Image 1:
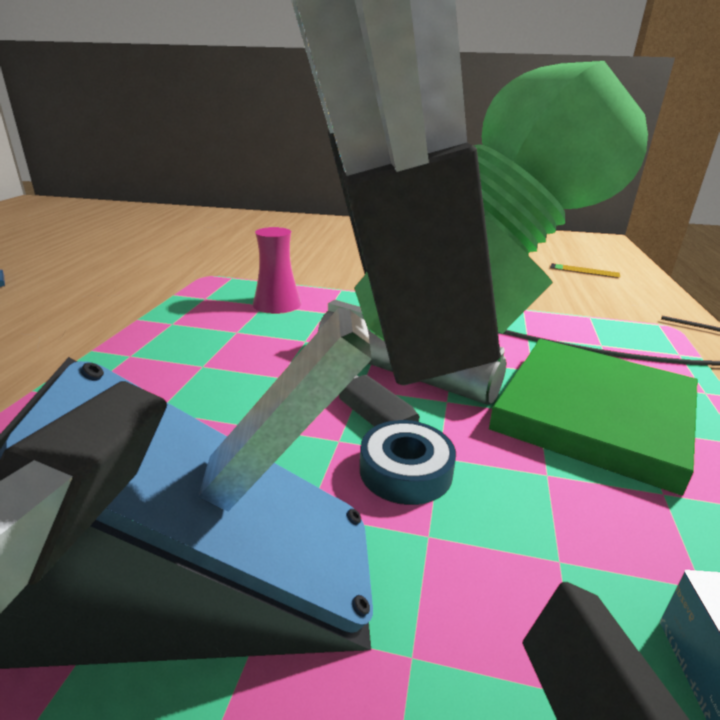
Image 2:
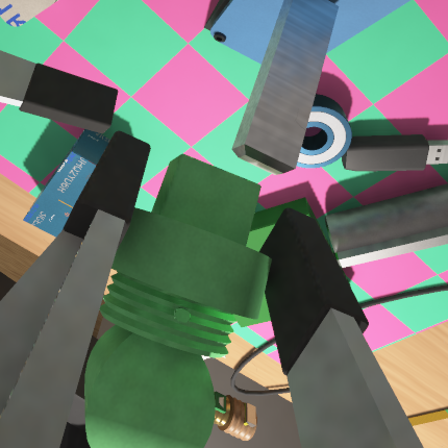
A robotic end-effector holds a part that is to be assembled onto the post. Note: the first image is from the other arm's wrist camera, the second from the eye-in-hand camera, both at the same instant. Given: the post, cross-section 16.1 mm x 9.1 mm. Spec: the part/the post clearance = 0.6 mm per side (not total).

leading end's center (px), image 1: (386,326)
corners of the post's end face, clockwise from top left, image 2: (238,157), (245,155), (283,173), (275,175)
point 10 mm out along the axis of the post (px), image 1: (387,295)
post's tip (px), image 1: (359,326)
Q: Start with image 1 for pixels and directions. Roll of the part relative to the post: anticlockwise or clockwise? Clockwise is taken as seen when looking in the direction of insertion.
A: anticlockwise
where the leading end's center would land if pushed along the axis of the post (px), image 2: (222,147)
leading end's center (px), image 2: (213,172)
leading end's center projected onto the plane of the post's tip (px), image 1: (363,350)
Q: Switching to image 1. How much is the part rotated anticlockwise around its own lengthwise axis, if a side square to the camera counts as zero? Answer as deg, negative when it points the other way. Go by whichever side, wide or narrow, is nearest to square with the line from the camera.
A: 24
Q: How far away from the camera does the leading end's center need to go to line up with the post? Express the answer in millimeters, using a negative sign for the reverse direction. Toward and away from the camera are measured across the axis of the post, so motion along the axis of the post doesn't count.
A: 11.1
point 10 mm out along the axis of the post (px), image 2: (249,200)
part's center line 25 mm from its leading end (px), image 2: (182,273)
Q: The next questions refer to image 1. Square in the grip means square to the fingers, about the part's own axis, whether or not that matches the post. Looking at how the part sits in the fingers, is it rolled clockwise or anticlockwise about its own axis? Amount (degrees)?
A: 0°
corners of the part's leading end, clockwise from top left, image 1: (352,286), (402,324), (424,370), (366,328)
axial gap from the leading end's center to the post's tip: 7.3 mm
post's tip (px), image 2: (260,165)
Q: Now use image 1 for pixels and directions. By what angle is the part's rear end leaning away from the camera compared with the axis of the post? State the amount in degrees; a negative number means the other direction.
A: 2
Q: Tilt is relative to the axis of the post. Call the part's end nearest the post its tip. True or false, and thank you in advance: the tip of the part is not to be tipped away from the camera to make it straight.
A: False
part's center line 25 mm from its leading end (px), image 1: (469,233)
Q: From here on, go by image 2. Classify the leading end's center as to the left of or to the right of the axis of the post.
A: left
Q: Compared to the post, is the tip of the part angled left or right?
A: Left.
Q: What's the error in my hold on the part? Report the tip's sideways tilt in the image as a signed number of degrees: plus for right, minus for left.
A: -2°
